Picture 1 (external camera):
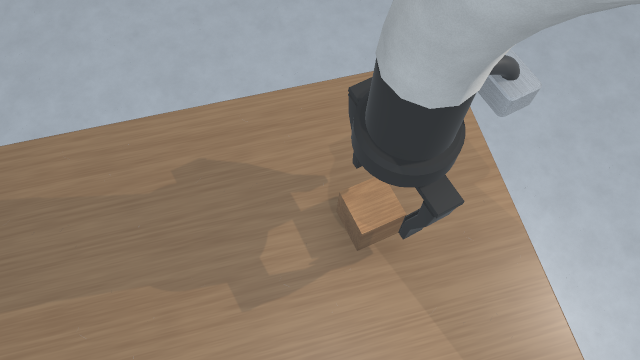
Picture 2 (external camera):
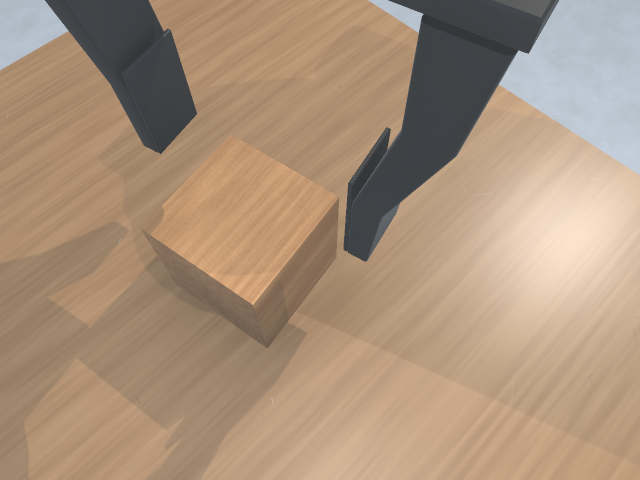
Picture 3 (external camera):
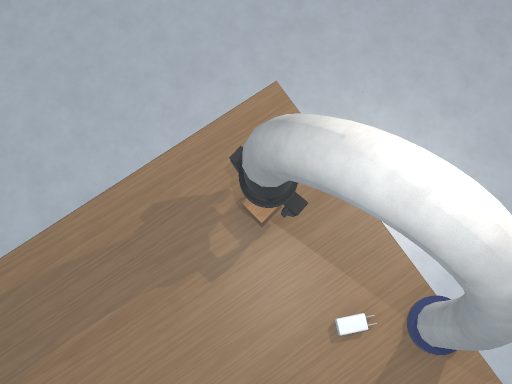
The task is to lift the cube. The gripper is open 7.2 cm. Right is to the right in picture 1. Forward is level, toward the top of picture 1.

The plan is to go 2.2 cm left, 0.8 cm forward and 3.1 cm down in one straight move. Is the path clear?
No
